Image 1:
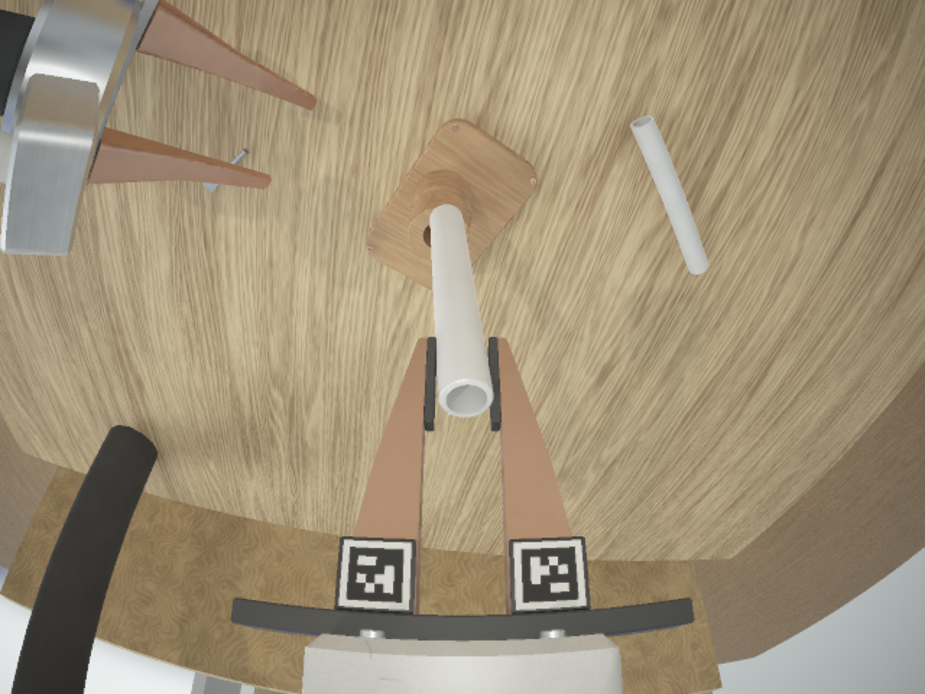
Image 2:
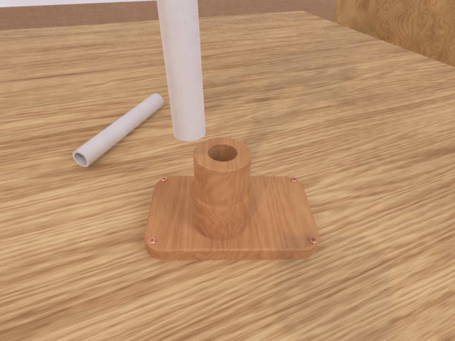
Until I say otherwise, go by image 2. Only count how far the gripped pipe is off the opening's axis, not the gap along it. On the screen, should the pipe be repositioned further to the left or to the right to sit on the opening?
It should be repositioned further to the right.

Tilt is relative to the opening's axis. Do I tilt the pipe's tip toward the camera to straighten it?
No.

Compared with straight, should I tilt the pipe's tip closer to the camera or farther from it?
Farther from the camera.

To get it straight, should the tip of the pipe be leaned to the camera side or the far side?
Lean it 3° to the far side.

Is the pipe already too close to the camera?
Yes

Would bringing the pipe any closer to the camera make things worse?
Yes

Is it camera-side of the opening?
Yes.

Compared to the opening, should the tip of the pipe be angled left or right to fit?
Left.

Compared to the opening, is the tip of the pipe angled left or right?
Right.
